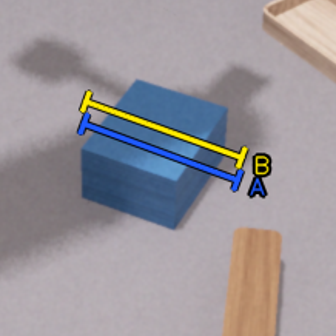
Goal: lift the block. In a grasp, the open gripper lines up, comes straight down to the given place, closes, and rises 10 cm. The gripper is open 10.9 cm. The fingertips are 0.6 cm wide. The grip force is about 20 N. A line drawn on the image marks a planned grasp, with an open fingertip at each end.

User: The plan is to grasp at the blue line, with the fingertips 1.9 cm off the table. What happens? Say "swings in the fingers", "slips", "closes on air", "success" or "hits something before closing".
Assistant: success
